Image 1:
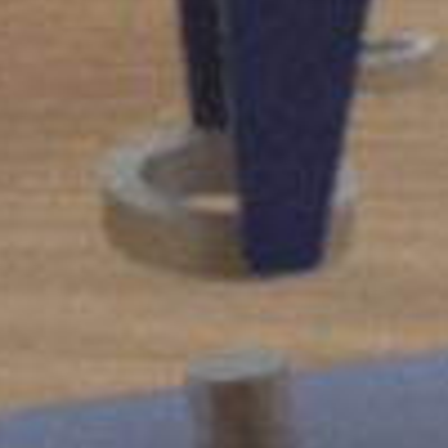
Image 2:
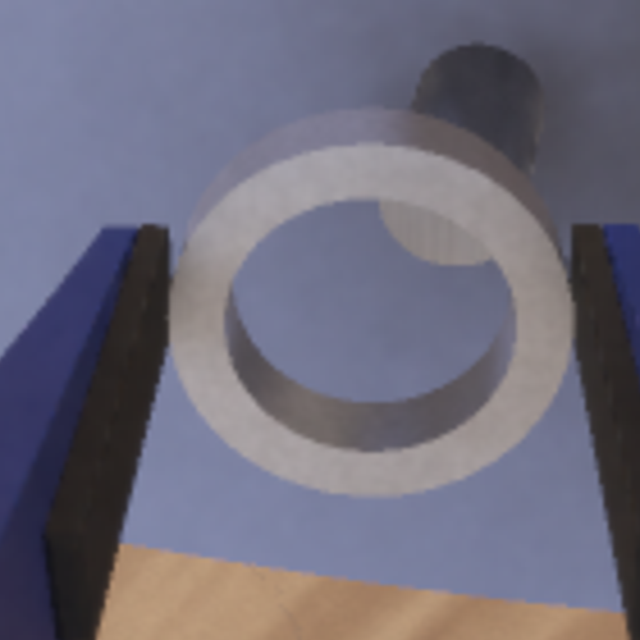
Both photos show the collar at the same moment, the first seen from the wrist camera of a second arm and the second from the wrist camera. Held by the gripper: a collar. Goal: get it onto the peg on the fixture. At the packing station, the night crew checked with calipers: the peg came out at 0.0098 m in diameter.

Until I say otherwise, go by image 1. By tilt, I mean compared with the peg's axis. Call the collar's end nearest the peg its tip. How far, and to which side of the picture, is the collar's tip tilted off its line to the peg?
8° to the left
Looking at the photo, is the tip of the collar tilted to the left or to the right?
To the left.
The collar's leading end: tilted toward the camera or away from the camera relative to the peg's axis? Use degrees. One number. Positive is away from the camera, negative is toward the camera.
9
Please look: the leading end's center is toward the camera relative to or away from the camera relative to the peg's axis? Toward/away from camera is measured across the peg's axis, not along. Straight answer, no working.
Away
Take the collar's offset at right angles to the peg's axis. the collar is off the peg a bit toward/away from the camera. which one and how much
away, 3.2 mm
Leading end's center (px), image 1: (229, 232)
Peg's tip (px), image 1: (236, 363)
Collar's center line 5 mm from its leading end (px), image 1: (230, 184)
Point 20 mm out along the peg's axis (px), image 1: (209, 162)
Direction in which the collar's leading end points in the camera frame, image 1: [-0.12, 0.87, 0.48]
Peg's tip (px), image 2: (450, 205)
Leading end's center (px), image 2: (371, 284)
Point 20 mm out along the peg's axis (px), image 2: (397, 380)
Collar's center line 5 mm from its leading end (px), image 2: (370, 323)
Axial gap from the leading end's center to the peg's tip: 12.3 mm
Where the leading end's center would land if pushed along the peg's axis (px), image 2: (406, 185)
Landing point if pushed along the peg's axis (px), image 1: (245, 353)
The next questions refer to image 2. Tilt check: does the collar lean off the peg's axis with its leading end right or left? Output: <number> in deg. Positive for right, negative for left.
-8
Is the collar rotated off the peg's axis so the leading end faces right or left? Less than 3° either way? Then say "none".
Left
